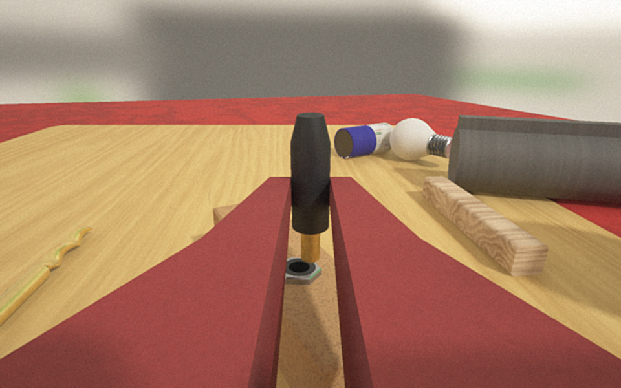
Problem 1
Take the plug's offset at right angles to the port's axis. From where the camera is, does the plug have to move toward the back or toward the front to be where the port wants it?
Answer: back
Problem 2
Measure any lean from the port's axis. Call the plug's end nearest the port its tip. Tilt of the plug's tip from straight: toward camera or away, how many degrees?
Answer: Away, 3°
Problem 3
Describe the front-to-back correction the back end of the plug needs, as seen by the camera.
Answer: Leaning away from the camera
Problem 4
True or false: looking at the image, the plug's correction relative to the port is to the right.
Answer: False
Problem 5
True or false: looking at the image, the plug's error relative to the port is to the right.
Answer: True
